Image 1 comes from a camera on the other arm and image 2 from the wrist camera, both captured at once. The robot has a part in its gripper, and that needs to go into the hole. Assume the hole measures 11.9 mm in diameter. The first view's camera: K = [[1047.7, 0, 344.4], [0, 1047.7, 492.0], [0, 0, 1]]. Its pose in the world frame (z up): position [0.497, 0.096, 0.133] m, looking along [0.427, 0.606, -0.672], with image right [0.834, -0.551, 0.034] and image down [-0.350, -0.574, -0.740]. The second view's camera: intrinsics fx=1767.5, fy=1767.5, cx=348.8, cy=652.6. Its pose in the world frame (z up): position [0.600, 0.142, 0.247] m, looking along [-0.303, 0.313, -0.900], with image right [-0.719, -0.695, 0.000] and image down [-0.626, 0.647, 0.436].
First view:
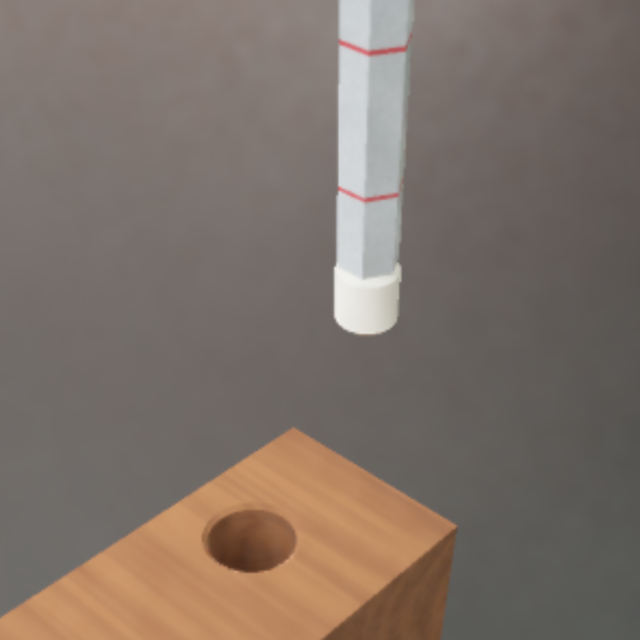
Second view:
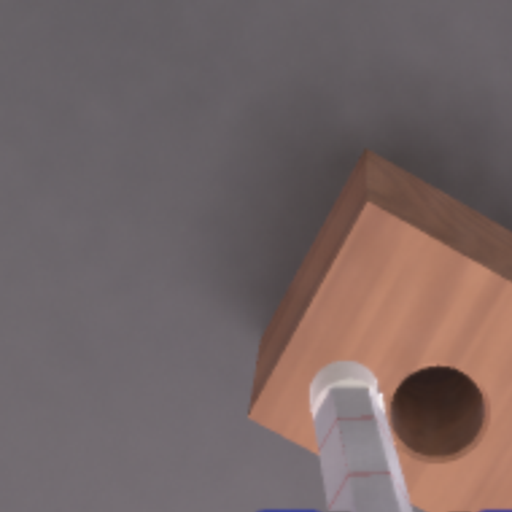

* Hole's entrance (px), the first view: (252, 536)
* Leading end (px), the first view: (366, 321)
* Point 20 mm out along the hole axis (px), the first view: (247, 417)
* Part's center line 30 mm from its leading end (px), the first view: (374, 79)
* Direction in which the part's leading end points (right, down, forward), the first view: [-0.01, 0.69, 0.72]
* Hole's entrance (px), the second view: (437, 413)
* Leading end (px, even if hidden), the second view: (343, 391)
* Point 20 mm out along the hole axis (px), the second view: (445, 468)
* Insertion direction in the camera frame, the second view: [0.00, -0.44, 0.90]
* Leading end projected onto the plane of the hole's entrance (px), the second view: (344, 321)
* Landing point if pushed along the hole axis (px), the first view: (356, 494)

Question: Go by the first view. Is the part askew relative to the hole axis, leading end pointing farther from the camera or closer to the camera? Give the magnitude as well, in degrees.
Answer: Farther, 4°

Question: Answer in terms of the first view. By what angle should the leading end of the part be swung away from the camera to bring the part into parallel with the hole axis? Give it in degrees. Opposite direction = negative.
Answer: -4

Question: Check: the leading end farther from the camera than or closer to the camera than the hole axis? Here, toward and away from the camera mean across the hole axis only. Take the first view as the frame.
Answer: Farther

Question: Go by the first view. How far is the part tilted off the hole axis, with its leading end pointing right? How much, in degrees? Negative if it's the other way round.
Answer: 1

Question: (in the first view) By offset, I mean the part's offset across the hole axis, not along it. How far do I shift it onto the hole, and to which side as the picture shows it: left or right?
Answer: 14.1 mm to the left

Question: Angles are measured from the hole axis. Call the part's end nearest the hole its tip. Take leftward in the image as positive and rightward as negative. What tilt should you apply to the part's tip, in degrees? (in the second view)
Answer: -4°
